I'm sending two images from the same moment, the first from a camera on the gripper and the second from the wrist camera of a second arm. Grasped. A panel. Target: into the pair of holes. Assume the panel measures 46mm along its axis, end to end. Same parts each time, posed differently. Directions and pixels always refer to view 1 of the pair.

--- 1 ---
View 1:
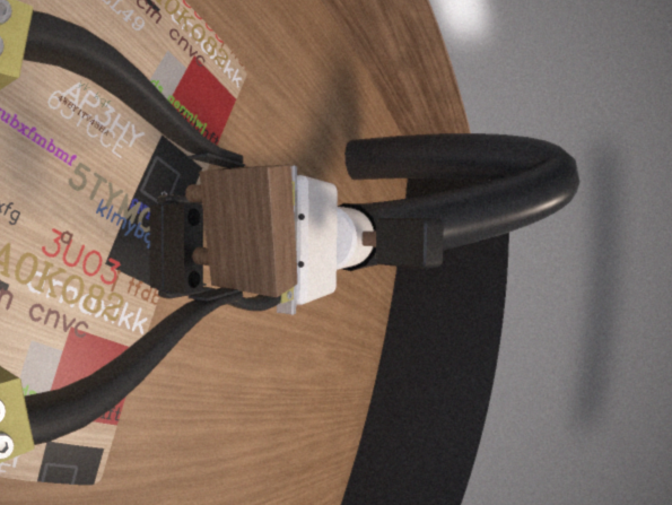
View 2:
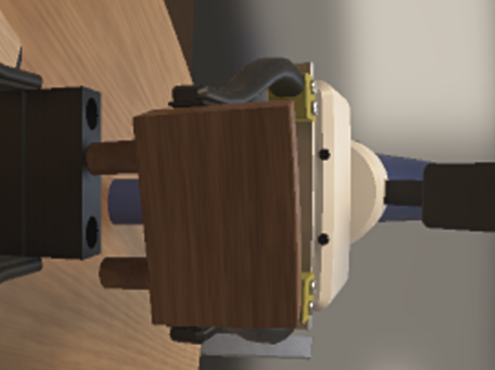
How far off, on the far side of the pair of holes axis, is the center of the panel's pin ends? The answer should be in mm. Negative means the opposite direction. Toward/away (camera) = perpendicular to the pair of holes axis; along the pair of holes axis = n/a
-1.2

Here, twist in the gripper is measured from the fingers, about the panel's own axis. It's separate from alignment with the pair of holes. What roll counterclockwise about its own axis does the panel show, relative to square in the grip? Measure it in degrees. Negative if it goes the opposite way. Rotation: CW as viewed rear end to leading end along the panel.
11

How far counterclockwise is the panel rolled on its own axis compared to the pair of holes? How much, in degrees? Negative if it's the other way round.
11

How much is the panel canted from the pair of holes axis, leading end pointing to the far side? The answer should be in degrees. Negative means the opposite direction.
-1

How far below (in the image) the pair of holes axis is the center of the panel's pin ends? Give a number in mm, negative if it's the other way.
-10.3

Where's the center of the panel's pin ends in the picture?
(194, 225)

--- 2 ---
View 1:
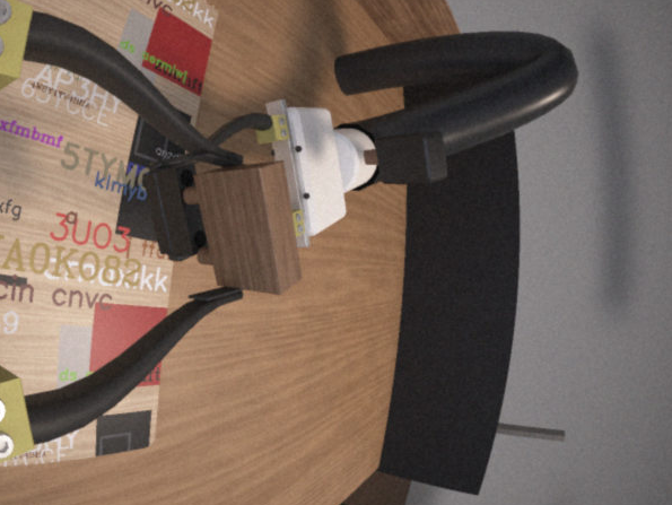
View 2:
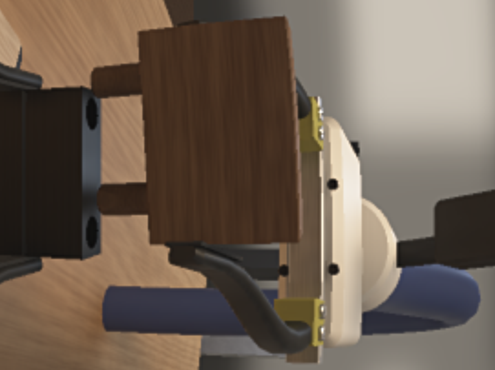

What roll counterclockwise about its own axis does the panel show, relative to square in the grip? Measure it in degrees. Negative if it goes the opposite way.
17

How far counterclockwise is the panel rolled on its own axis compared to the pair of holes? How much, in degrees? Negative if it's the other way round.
2

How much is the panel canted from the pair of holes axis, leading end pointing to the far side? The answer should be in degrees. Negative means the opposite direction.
-1

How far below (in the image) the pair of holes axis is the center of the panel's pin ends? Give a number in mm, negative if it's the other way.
7.8

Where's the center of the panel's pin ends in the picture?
(195, 226)

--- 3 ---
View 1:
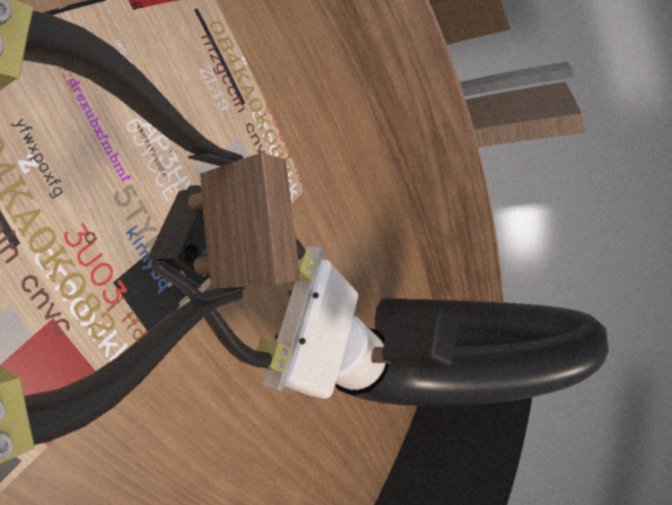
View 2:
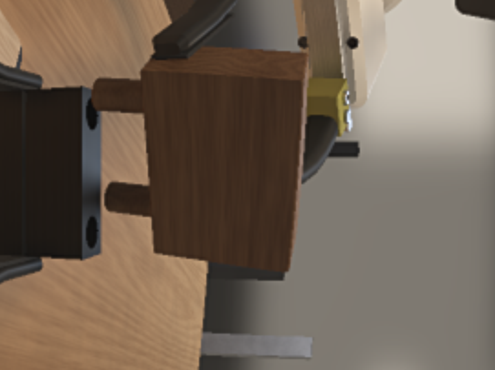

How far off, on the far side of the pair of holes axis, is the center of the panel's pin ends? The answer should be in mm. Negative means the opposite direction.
-5.7

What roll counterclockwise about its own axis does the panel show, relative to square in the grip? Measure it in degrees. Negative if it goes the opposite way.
0

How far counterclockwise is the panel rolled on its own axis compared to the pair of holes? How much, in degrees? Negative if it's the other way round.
31

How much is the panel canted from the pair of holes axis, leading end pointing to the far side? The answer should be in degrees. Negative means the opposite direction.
-4

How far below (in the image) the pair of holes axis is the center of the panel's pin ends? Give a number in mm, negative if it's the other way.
3.5

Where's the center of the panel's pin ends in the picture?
(196, 234)

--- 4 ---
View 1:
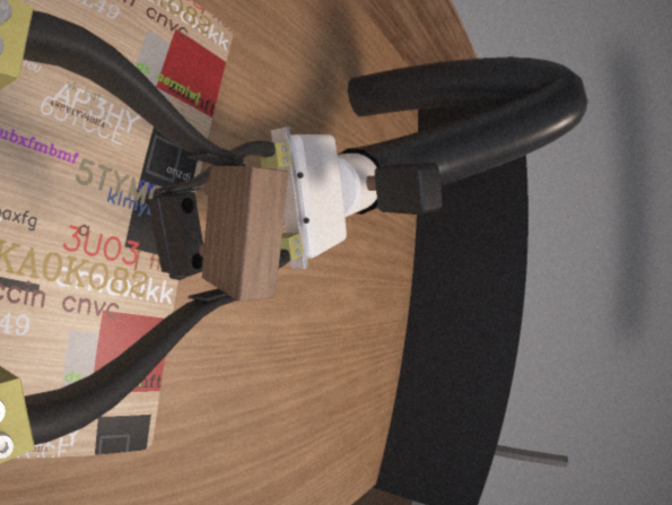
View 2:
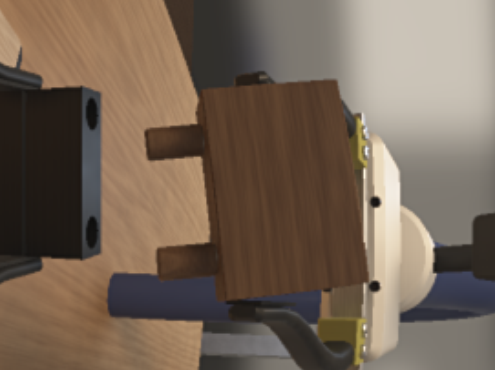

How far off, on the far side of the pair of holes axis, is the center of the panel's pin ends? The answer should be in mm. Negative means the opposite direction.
-2.1

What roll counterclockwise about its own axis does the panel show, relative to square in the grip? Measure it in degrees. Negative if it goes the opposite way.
-1

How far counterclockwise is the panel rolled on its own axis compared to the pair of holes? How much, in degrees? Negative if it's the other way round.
-12

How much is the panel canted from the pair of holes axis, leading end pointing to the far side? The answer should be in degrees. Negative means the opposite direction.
17

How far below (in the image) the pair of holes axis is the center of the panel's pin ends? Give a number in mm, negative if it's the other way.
-6.7

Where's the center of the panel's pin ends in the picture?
(208, 219)

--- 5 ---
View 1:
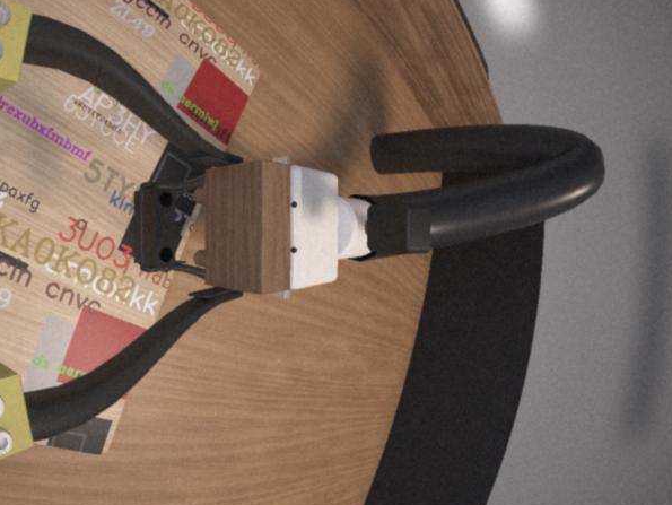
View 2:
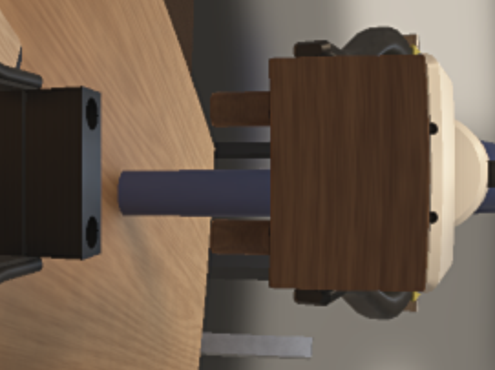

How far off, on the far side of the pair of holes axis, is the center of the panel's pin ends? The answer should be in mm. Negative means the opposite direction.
0.0

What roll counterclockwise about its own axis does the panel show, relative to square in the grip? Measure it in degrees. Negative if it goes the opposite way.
0

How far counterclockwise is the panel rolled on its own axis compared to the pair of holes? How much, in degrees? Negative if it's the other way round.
0

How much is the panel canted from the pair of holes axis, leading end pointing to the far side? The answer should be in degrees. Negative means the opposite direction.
0

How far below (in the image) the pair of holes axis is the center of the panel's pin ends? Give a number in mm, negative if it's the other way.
0.0

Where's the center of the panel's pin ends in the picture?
(199, 227)
